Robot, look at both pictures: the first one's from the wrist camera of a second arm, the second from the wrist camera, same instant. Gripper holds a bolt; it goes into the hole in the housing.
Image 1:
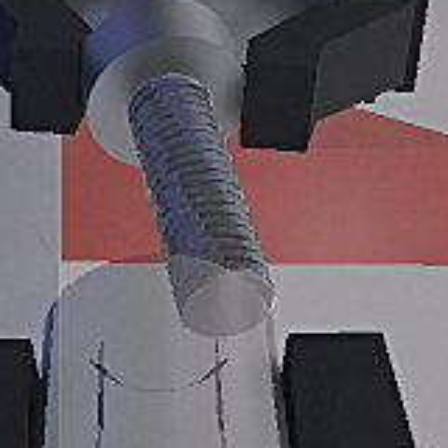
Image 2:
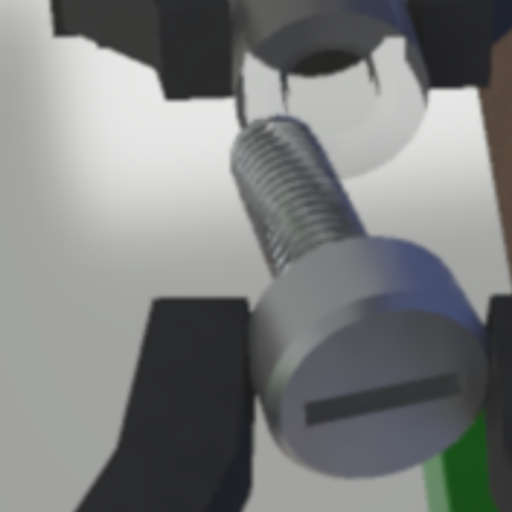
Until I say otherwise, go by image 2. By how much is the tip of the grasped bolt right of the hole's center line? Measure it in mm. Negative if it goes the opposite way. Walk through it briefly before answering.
Tip at [273, 154], hole at [332, 101]
Gap along the axis ≈ 7.7 mm
Pushed straight in, it lands at [270, 121]
Its miss has a component of 64.5 px left
Scale that way ≈ 7.63 px/mm
Offset = 64.5 / 7.63 = 8.5 mm
So: -8.5
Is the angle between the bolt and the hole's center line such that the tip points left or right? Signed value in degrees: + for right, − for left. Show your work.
Tip at [273, 154]
30 mm back along its center line: [335, 287]
If it were straight, that would be at [289, 309]
The difference has a component of 48.2 px right
At about 9.39 px/mm, that's 48.2 / 9.39 = 5.1 mm
Its rear end leans asin(5.1 / 30) = 10° that way, so its tip points left
So: -10
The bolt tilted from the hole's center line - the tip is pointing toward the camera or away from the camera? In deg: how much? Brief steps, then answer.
If it were straight, the bolt would be seen about 34° from end-on
It's seen about 31° from end-on
Its rear end leans 34 - 31 = 3° toward the camera, so its tip points away from the camera
So: away, 3°
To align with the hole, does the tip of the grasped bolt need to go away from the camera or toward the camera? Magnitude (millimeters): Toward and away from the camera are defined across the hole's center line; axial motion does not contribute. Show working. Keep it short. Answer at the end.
Image 2: tip at [273, 154], hole at [332, 101]
Image 1: tip at [228, 307], hole at [158, 340]
Let g be the gap along the axis, d the offset away from image 2's camera, and s the offset to the right in image 2
s ≈ -8.4 mm
In image 2 it looks 5.1 mm out along the axis: 0.52 g + 0.85 d + 0.04 s = 5.1
In image 1 it looks 3.7 mm out along the axis: 0.72 g - 0.69 d + 0.08 s = 3.7
Solving: g = 7.7 mm, d = 1.7 mm
So: toward, 1.7 mm
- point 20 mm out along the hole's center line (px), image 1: [156, 223]
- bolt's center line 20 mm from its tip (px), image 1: [193, 192]
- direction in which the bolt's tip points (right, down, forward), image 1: [0.15, 0.74, -0.65]
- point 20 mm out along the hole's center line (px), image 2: [348, 189]
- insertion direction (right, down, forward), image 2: [-0.06, -0.63, 0.77]
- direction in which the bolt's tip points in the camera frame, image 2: [-0.22, -0.55, 0.80]
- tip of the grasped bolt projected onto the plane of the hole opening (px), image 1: [232, 355]
